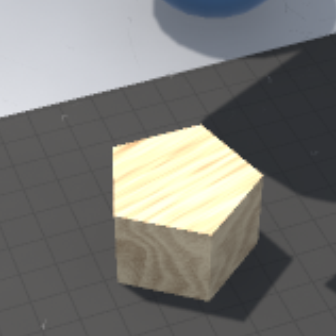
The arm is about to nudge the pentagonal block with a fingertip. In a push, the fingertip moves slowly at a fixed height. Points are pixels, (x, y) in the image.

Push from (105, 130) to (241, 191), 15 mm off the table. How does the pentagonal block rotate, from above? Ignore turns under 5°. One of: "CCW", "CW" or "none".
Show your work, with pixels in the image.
In the image, it goes mostly right.
The center of mass is at (180, 212).
The push's line passes above the center of mass.
Pushing right, above the center of mass, turns it clockwise.
Answer: CW
